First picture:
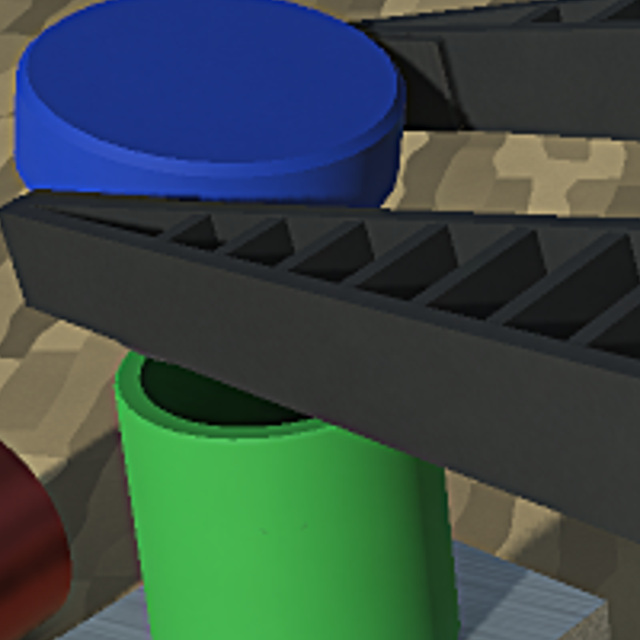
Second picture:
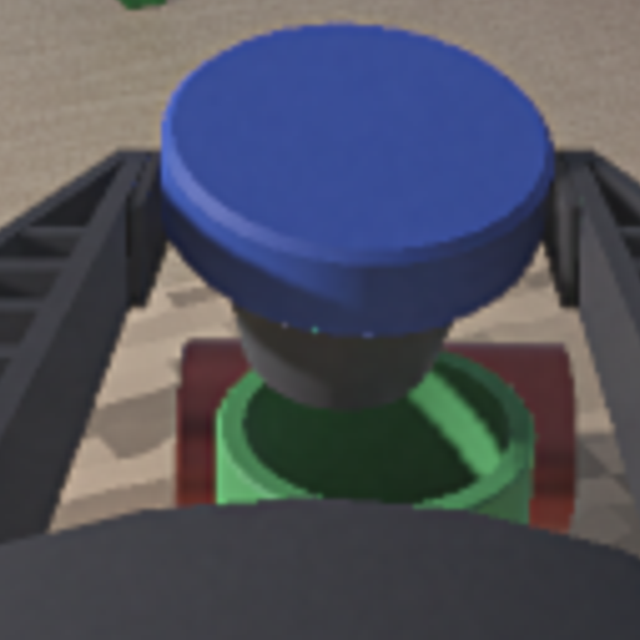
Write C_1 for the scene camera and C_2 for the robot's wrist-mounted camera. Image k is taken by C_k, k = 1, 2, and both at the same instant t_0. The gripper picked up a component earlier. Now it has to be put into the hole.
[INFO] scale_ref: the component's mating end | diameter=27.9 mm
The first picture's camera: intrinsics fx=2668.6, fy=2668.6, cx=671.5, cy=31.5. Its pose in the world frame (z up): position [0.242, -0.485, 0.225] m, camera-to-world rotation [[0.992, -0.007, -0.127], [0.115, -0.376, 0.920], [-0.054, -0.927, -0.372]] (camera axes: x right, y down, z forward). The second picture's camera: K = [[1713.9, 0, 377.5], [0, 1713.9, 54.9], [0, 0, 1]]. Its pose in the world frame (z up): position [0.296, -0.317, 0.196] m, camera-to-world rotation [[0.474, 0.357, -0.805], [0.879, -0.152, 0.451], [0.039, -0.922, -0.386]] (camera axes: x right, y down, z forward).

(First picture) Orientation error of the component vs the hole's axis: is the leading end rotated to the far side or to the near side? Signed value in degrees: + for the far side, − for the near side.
7

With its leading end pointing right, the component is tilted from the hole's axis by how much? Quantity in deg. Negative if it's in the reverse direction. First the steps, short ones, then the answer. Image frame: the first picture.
Leading end at [198, 309]
20 mm back along its center line: [209, 145]
If it were straight, that would be at [175, 137]
The difference has a component of 32.7 px right
At about 9.86 px/mm, that's 32.7 / 9.86 = 3.3 mm
Its top leans asin(3.3 / 20) = 9° that way, so its leading end points left
Answer: -9

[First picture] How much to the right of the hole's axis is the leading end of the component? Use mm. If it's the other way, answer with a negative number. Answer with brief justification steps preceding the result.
Leading end at [198, 309], hole at [274, 359]
Gap along the axis ≈ 6.4 mm
Pushed straight in, it lands at [206, 362]
Its miss has a component of 68.1 px left
Scale that way ≈ 9.49 px/mm
Offset = 68.1 / 9.49 = 7.2 mm
Answer: -7.2
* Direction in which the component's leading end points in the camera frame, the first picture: [-0.13, 0.89, 0.44]
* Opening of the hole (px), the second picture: [376, 421]
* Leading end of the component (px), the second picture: [340, 338]
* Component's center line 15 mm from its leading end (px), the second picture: [350, 232]
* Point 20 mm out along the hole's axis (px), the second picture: [384, 257]
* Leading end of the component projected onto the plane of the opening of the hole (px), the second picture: [338, 388]

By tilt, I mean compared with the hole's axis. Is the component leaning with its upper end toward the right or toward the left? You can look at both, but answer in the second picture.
Its upper end is leaning toward the right.

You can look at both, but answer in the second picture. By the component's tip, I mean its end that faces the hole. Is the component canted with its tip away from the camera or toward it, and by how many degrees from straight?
Tip away from the camera, 11°
